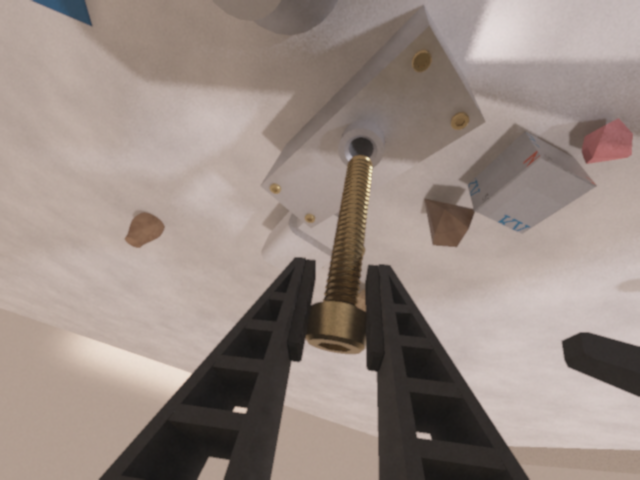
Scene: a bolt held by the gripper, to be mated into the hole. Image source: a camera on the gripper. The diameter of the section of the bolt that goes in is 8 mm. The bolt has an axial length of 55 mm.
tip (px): [360, 164]
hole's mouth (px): [360, 151]
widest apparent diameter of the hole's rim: 25 px
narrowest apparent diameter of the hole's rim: 23 px
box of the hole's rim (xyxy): [348, 138, 373, 162]
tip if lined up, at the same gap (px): [356, 169]
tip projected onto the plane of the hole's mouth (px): [364, 146]
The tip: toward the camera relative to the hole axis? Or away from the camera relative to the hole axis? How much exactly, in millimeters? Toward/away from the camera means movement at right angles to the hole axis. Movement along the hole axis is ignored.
1.9 mm toward
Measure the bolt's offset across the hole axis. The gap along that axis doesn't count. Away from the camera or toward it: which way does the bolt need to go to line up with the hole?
away
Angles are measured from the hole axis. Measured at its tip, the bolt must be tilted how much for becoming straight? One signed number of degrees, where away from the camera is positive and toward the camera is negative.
+8°
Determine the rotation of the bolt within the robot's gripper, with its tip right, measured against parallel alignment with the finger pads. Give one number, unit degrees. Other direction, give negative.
4
